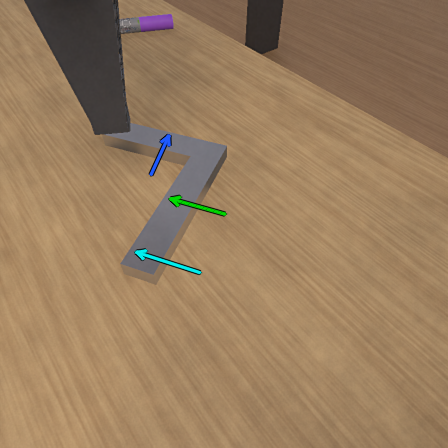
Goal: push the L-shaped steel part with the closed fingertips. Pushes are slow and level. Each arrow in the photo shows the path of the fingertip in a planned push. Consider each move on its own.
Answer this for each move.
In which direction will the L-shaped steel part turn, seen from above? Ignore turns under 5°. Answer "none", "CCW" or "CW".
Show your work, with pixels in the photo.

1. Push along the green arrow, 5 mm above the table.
Center of mass: (169, 176)
Path: (224, 214) to (171, 199)
Looking along the push, its line passes 20 mm left of the center of mass.
Pushing on the left turns it clockwise.
Answer: CW

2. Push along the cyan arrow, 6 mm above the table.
Center of mass: (169, 176)
Path: (199, 272) to (136, 252)
Looking along the push, its line passes 70 mm left of the center of mass.
Pushing on the left turns it clockwise.
Answer: CW
